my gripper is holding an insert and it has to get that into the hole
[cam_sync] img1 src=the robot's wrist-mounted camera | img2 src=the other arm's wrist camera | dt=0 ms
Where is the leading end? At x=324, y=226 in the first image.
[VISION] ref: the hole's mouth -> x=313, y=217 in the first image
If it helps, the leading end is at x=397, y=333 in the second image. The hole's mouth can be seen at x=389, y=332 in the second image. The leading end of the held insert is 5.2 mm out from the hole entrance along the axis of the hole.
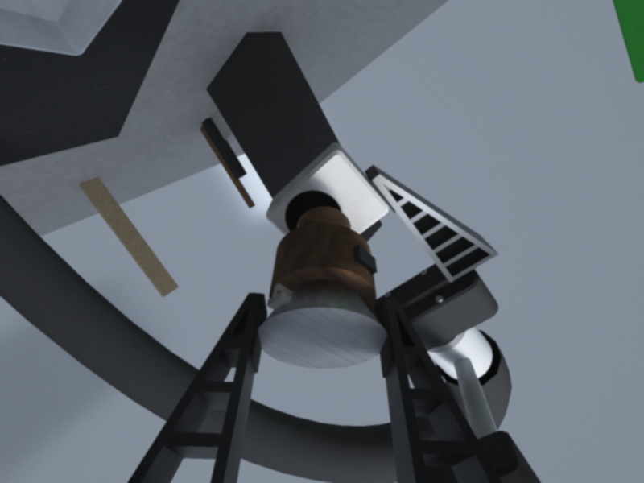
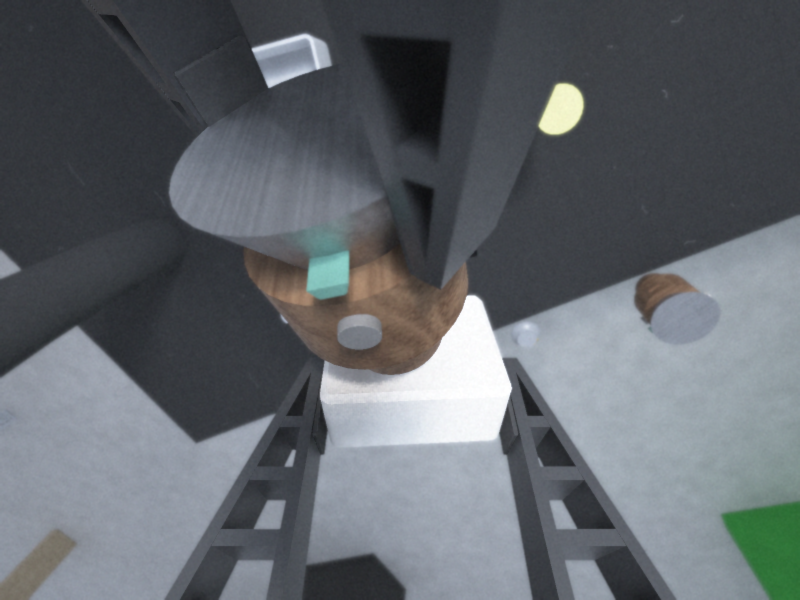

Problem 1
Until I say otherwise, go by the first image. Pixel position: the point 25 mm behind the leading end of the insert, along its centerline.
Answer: x=323, y=260
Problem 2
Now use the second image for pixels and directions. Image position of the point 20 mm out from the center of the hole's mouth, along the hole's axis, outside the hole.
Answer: x=387, y=284
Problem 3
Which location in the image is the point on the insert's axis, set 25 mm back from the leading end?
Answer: x=376, y=283
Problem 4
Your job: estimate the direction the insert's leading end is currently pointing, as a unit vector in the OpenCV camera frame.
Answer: [0.21, 0.59, 0.78]
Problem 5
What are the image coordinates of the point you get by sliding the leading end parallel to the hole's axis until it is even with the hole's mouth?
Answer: x=397, y=345
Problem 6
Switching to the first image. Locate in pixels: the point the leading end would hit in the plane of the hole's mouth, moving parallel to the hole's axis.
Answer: x=324, y=222
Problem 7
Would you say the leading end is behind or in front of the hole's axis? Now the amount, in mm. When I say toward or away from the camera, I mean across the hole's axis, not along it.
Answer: 3 mm behind
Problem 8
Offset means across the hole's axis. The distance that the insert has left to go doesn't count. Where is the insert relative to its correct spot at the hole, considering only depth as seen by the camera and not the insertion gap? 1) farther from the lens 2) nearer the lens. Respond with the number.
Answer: 1
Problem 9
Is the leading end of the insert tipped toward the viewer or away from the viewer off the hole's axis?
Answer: Toward
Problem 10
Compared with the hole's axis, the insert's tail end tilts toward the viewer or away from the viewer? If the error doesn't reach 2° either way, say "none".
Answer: Away
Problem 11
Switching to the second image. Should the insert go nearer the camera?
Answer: No
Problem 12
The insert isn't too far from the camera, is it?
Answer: No, it isn't.
